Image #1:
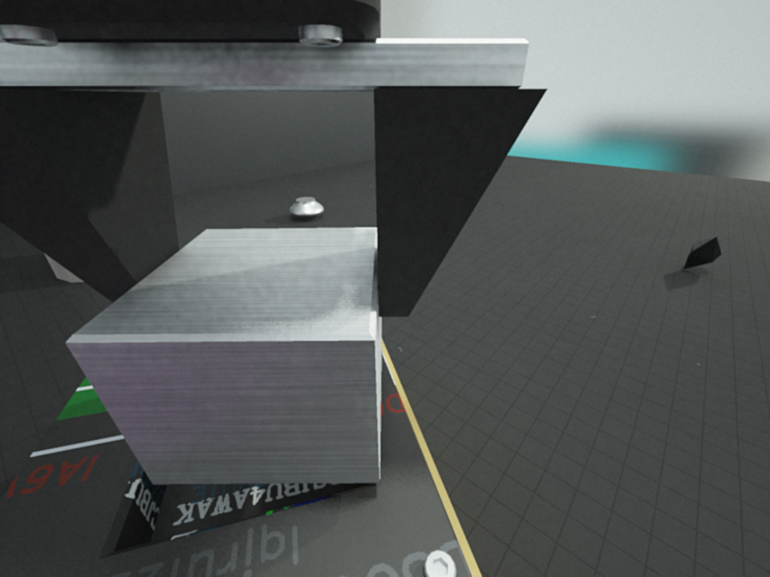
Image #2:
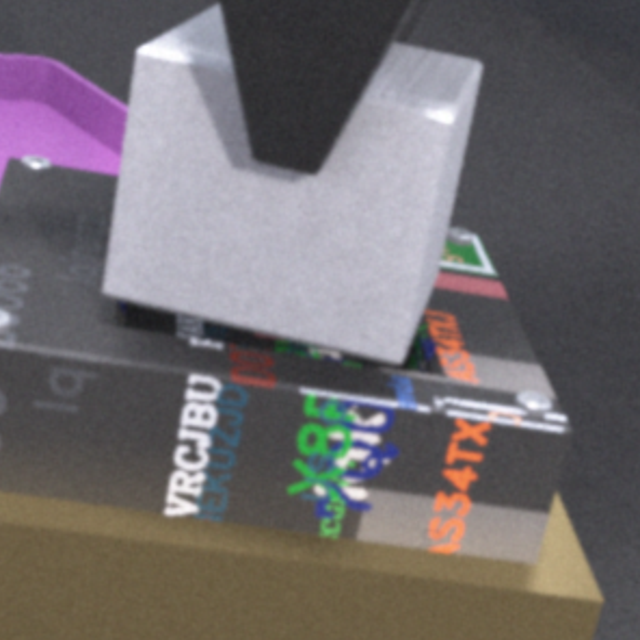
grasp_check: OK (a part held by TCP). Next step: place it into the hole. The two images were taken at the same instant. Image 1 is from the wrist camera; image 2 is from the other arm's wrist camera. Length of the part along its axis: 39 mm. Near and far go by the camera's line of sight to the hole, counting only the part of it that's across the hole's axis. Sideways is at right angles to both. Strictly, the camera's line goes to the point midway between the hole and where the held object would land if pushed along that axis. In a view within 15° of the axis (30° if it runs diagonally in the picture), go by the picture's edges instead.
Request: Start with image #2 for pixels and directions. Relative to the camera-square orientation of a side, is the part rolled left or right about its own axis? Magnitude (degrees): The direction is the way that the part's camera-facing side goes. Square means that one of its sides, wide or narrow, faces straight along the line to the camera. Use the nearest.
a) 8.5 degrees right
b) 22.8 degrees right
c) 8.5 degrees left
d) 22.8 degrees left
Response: c
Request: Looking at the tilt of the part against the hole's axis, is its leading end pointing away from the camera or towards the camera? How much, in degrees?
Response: towards, 0.8 degrees
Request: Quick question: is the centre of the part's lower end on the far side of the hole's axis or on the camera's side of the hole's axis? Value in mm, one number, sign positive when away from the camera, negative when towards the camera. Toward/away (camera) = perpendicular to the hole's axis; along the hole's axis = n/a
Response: -9.8
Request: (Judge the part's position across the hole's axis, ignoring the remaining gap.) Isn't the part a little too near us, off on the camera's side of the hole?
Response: Yes
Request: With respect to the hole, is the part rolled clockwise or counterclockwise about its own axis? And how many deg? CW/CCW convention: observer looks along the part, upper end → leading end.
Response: clockwise, 14.9 degrees
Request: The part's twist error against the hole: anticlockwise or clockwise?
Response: The twist error is clockwise.
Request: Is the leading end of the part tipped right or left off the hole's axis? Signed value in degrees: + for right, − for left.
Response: 1.0
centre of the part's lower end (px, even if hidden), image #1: (293, 397)
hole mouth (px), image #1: (256, 416)
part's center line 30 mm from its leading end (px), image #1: (272, 301)
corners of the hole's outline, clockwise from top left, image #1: (177, 370), (337, 344), (368, 481), (110, 548)
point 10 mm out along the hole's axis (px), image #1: (249, 388)
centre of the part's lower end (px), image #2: (281, 287)
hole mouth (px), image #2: (275, 292)
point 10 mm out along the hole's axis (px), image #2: (286, 236)
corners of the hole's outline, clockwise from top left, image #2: (133, 221), (400, 265), (436, 372), (124, 324)
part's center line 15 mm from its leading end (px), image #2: (297, 199)
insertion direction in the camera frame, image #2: [-0.21, 0.91, 0.36]
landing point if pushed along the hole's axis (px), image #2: (276, 313)
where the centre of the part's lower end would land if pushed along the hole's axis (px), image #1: (295, 409)
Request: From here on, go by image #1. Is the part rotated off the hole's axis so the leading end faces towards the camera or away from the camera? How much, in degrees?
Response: away, 0.7 degrees
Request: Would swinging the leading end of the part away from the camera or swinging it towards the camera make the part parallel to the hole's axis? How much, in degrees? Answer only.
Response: towards, 0.7 degrees
